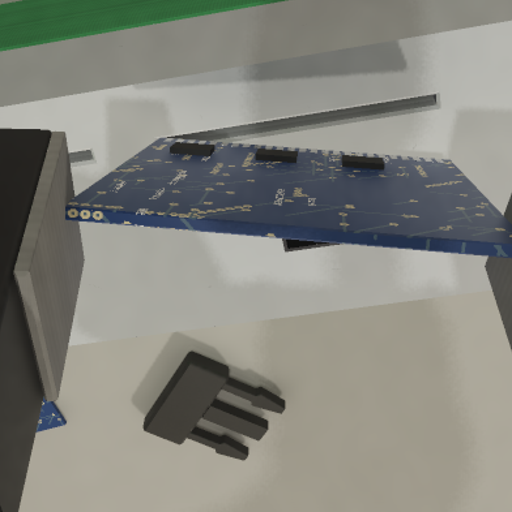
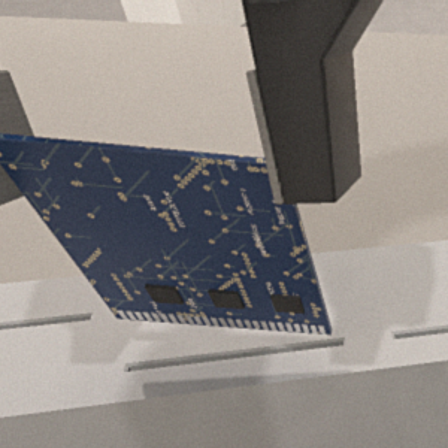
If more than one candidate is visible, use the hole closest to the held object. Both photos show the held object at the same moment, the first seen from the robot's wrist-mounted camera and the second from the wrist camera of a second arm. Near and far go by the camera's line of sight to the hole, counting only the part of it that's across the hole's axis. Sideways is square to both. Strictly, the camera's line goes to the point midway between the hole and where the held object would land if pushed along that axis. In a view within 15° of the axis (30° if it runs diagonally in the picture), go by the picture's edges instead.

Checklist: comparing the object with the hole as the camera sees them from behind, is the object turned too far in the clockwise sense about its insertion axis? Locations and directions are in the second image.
Yes
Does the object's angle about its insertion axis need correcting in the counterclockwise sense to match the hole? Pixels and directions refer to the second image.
Yes.
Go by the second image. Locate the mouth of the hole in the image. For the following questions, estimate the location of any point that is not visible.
(237, 354)
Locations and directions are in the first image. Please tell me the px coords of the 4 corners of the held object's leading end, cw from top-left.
(164, 137), (446, 159), (445, 168), (163, 146)
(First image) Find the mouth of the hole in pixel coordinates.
(295, 123)
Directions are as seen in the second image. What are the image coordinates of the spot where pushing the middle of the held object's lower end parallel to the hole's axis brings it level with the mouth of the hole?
(234, 348)
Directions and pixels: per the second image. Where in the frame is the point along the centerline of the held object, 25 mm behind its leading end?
(192, 258)
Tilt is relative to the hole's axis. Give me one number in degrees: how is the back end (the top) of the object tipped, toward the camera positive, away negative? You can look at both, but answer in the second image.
+18°
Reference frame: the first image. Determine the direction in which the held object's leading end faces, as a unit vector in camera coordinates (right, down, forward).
[0.09, -0.17, 0.98]
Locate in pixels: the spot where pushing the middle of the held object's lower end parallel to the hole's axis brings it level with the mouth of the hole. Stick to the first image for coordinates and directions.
(301, 133)
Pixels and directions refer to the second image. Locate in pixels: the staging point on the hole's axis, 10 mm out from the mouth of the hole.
(226, 322)
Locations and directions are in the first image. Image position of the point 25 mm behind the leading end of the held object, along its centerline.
(299, 179)
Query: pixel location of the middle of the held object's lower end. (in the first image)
(303, 152)
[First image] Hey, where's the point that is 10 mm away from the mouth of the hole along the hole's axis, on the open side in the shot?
(296, 147)
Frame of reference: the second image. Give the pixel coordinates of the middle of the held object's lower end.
(226, 324)
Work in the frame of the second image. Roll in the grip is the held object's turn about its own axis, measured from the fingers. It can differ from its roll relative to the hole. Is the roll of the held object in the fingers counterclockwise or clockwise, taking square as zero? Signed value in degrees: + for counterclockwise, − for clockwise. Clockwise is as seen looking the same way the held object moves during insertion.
-2
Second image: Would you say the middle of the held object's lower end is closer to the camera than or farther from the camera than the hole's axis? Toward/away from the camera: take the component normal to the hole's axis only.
farther
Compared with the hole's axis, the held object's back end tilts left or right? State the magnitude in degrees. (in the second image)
5° left
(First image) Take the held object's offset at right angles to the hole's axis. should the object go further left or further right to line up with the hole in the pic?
further left
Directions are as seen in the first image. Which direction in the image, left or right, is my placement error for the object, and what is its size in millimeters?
Right, 1.2 mm
